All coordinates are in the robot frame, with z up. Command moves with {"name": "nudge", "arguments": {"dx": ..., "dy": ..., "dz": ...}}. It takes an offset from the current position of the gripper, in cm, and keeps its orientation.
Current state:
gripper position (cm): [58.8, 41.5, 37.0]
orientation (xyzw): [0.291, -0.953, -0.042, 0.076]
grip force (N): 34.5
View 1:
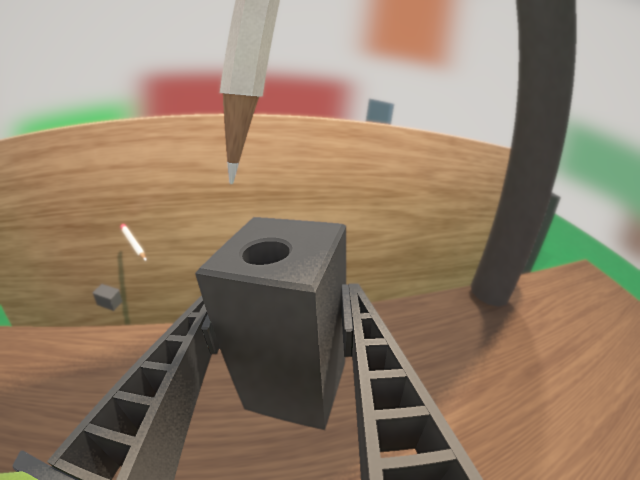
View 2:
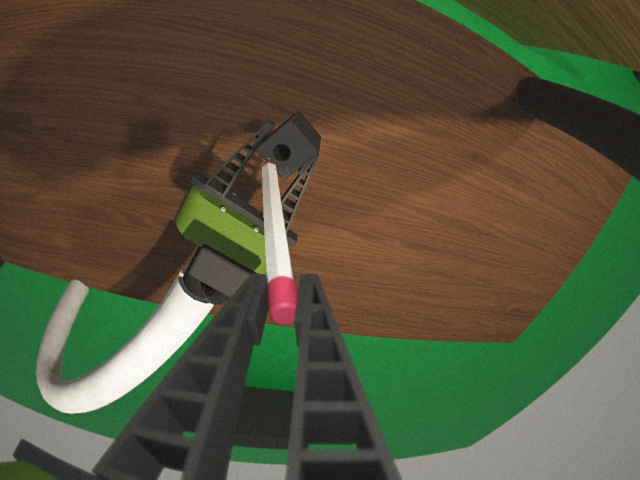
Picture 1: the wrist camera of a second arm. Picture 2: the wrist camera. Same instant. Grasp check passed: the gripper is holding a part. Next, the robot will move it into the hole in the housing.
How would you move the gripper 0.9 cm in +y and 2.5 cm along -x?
{"name": "nudge", "arguments": {"dx": -2.5, "dy": 0.9, "dz": 0.0}}
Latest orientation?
[0.291, -0.953, -0.042, 0.076]
